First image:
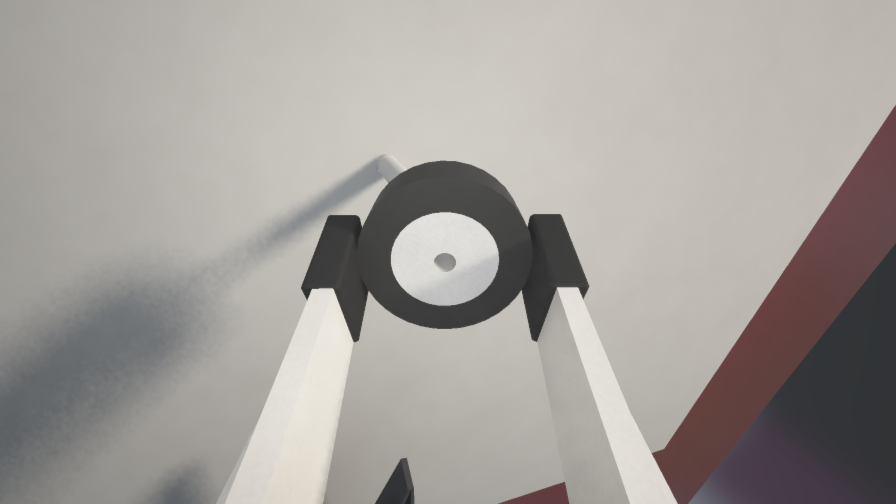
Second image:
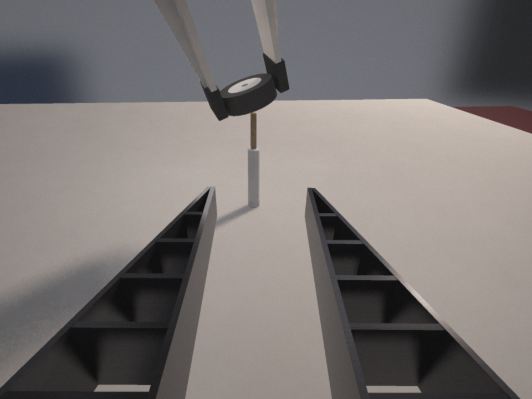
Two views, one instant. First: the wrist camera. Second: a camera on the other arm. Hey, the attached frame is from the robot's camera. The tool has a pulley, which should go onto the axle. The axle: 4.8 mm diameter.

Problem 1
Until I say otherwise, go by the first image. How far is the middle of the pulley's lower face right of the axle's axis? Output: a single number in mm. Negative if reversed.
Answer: -2.0
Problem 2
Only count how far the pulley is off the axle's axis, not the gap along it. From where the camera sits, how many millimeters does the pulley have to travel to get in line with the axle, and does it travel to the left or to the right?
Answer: 2.0 mm, to the right
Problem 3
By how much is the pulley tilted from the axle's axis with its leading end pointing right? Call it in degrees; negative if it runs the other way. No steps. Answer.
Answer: 20
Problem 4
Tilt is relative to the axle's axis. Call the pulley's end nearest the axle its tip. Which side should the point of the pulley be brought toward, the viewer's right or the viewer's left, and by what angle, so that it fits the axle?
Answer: The viewer's left, 20°
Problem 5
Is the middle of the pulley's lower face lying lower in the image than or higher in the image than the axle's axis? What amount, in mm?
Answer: Lower, 0.5 mm
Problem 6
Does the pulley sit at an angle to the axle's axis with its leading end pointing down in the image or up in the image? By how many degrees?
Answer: Up, 1°
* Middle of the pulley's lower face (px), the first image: (444, 236)
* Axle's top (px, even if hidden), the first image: (442, 223)
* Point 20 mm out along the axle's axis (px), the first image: (470, 253)
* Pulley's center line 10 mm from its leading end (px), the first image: (444, 253)
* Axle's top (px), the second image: (253, 112)
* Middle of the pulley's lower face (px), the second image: (251, 103)
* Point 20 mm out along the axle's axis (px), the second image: (253, 85)
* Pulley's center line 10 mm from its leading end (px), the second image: (246, 90)
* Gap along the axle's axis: 7.1 mm
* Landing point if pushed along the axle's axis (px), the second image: (251, 113)
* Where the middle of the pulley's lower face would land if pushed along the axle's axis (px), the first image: (436, 226)
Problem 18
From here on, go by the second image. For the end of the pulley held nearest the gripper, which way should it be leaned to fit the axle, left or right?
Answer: right
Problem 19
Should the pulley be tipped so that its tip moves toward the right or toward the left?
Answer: Its tip should move toward the left.
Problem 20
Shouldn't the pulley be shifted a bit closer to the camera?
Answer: No
